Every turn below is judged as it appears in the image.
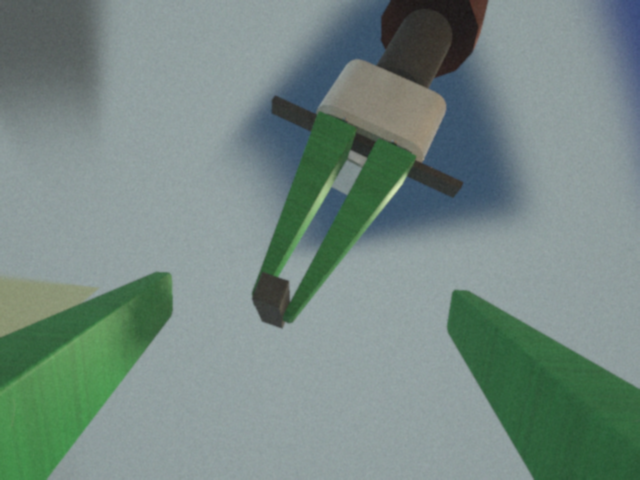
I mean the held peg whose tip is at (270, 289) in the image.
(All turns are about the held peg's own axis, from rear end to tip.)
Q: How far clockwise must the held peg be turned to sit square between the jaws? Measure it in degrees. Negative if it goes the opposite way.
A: +8
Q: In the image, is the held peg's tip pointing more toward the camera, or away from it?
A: Toward
